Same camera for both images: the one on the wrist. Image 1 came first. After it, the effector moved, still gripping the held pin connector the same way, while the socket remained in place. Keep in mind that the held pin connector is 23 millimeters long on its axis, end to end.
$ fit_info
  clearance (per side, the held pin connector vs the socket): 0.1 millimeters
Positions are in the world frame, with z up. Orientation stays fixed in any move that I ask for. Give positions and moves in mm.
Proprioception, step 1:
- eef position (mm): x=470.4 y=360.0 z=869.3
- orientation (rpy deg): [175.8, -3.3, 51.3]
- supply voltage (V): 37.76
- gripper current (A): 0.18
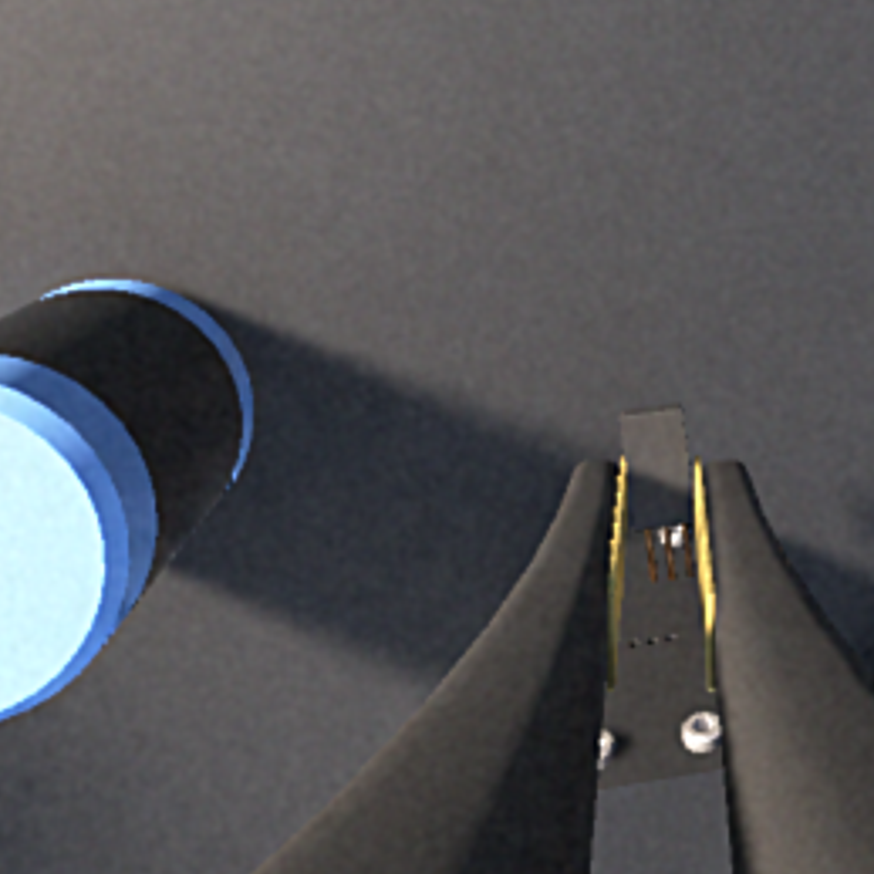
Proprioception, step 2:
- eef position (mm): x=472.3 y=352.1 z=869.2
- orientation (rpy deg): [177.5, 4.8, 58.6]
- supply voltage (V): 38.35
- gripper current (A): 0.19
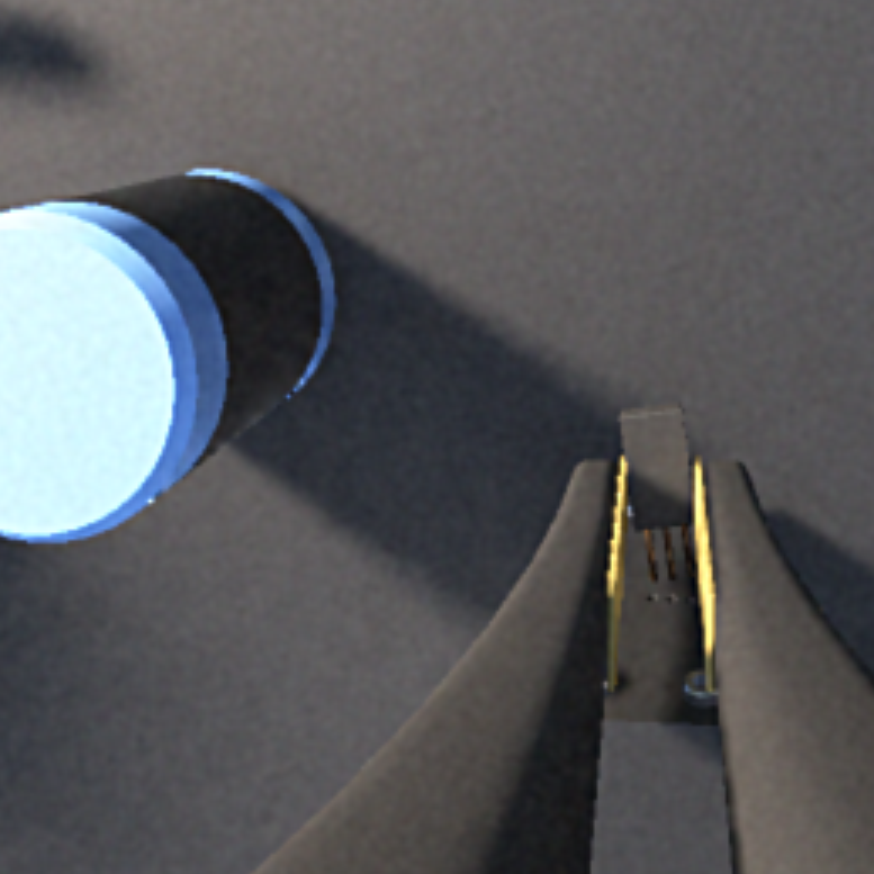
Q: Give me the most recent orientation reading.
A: [177.5, 4.8, 58.6]
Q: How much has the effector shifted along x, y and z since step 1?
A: x=1.9 y=-7.9 z=-0.1
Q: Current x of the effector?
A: 472.3 mm
